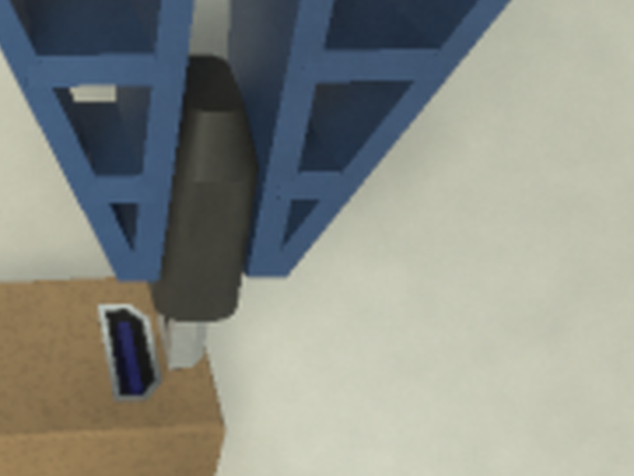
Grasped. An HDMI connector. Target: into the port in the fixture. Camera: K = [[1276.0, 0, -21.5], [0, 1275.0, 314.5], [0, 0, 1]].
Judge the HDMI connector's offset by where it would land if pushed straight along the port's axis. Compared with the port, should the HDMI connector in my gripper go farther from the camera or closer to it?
It should go farther from the camera.
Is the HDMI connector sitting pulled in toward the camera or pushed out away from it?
Pulled in toward the camera, 0.9 mm.
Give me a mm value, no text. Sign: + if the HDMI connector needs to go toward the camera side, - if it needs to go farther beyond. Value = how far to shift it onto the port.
-0.9
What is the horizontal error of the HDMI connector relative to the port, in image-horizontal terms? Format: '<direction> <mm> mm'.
right 5.4 mm
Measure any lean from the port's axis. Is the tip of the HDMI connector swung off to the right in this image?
Yes.
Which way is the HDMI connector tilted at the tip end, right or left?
Right
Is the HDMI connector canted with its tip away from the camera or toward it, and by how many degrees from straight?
Tip toward the camera, 10°
